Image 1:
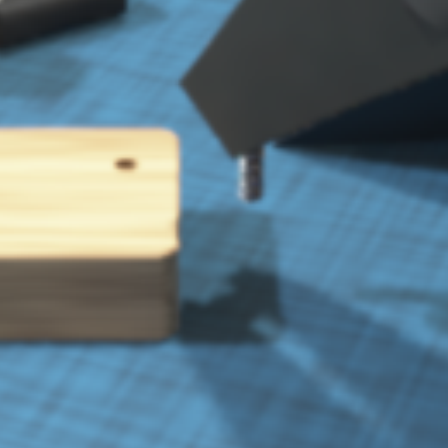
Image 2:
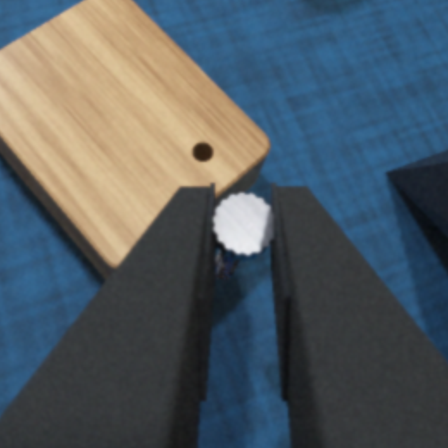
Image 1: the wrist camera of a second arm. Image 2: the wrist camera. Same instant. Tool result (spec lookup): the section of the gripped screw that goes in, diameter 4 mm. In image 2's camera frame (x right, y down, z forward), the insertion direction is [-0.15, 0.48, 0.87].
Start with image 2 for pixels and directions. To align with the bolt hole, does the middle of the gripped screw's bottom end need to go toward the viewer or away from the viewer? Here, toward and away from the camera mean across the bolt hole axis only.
away

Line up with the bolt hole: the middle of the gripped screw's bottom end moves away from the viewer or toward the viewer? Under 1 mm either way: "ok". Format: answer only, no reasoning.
away
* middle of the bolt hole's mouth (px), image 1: [126, 164]
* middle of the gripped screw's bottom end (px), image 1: [251, 197]
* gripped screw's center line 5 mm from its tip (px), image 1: [251, 169]
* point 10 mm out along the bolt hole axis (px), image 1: [125, 110]
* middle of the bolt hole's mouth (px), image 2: [202, 152]
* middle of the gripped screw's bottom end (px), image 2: [222, 269]
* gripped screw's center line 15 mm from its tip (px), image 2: [235, 244]
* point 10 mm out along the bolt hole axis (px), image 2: [207, 129]
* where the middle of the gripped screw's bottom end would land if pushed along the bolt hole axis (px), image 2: [221, 271]
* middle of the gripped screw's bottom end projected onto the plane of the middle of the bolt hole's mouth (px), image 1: [250, 205]
